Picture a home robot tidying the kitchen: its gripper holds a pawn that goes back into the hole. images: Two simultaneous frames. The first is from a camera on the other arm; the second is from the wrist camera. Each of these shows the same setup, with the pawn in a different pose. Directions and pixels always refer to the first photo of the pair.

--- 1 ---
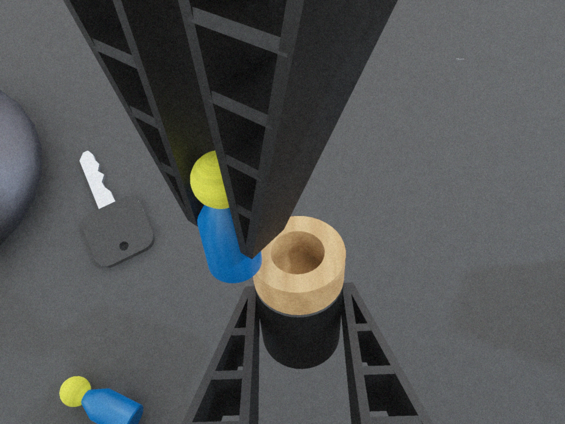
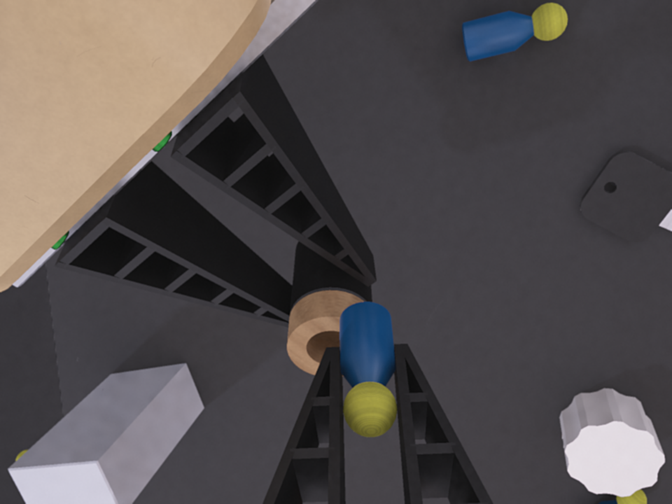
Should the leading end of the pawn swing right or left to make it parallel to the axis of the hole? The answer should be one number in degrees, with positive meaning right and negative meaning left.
0.3

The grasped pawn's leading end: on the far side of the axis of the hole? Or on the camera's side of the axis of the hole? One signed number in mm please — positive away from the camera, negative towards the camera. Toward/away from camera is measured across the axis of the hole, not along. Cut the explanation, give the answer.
-2

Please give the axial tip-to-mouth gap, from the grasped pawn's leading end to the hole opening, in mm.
2

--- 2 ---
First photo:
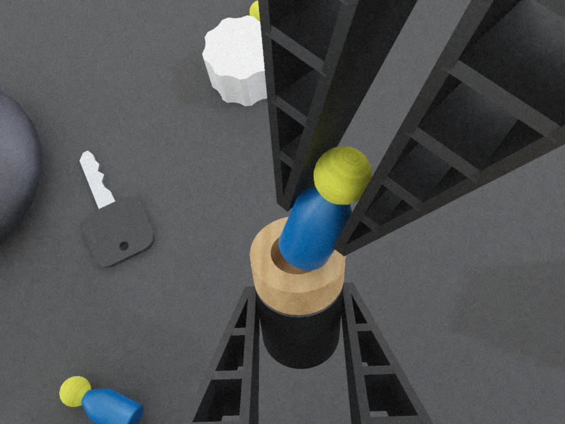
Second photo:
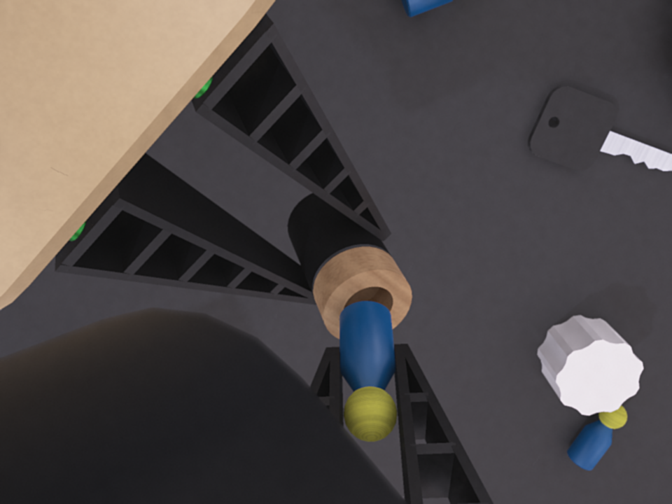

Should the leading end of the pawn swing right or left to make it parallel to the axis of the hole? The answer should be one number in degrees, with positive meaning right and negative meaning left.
17.1

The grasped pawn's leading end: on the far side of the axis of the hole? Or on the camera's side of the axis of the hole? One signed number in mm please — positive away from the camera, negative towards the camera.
-1

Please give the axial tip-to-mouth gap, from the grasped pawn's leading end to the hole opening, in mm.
2

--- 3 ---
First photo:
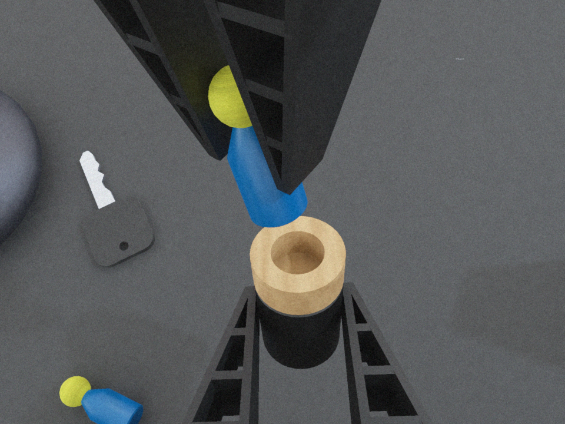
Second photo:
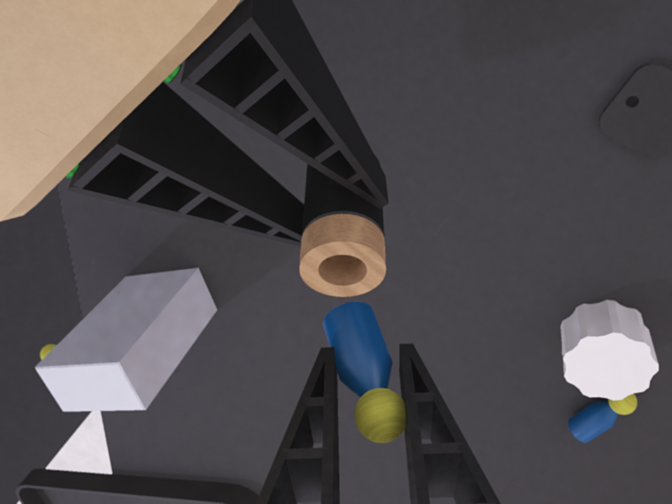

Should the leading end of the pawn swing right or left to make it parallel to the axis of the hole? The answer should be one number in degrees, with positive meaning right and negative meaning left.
-12.0

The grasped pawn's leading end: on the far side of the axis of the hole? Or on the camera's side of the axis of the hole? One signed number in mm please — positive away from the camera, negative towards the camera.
-2

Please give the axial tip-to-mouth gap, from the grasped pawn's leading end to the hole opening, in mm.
17

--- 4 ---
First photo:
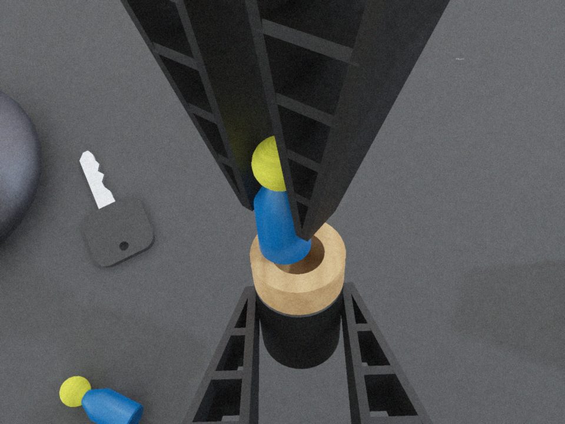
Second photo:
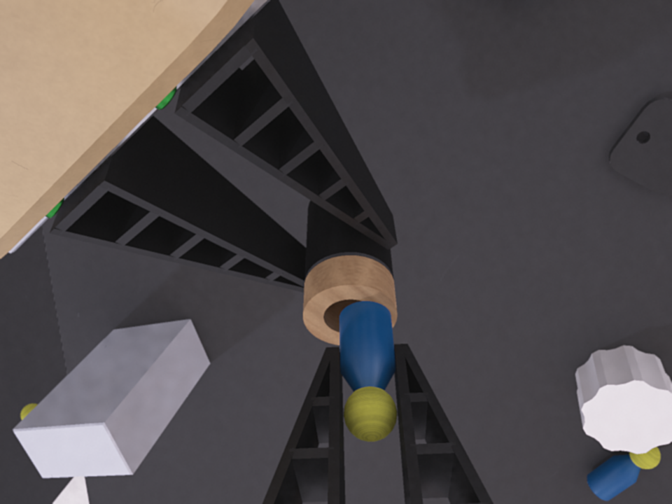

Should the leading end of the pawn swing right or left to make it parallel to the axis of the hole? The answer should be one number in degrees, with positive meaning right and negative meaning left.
0.0

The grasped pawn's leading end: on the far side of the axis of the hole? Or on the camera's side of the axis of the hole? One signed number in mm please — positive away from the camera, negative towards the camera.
2

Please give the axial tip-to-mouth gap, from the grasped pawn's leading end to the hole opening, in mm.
0

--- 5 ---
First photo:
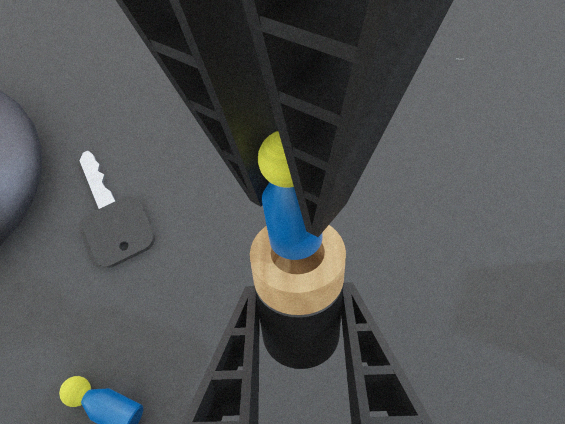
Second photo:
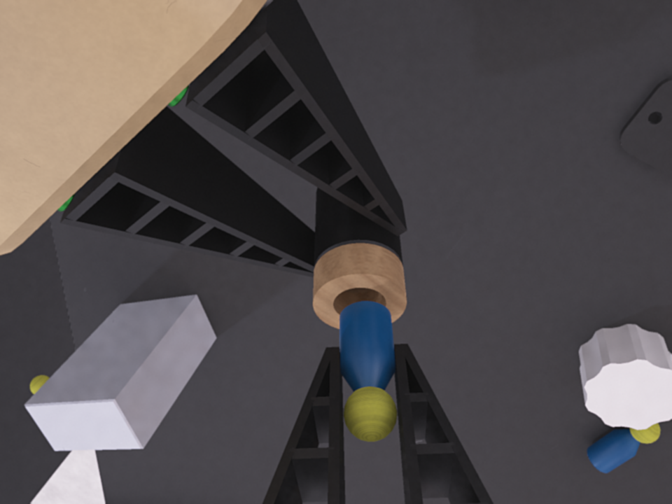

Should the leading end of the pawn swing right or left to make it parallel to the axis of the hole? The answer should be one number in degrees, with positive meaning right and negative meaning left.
-2.4

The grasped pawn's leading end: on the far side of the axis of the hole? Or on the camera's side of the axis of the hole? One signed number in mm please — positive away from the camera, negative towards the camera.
2

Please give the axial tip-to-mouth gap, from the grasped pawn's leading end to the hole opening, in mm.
3

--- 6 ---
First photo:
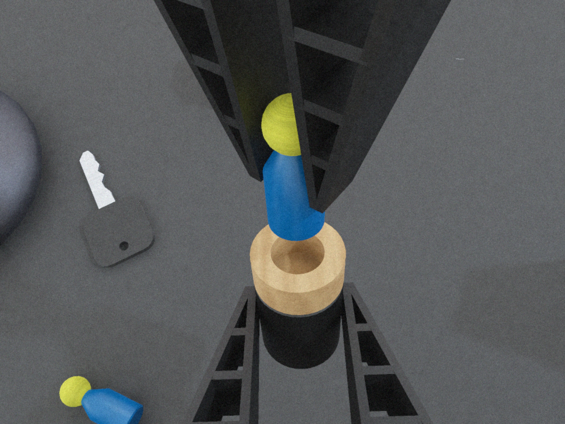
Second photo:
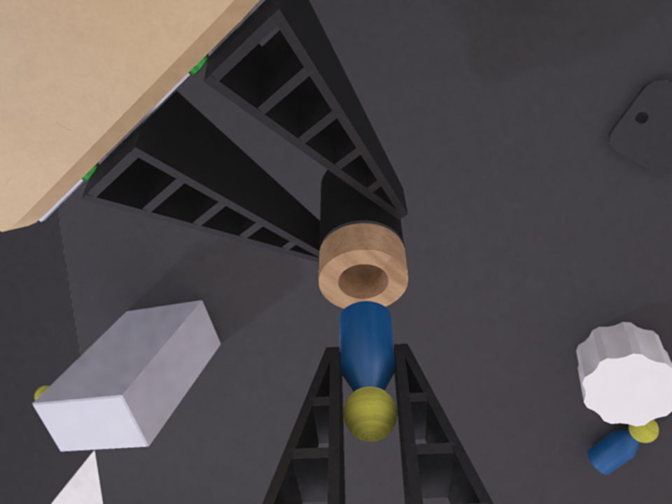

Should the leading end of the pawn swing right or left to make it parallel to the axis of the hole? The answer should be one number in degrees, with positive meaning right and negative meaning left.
0.0

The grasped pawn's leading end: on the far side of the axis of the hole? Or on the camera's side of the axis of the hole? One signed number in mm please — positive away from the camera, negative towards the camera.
0

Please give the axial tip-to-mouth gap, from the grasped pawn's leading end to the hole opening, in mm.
11
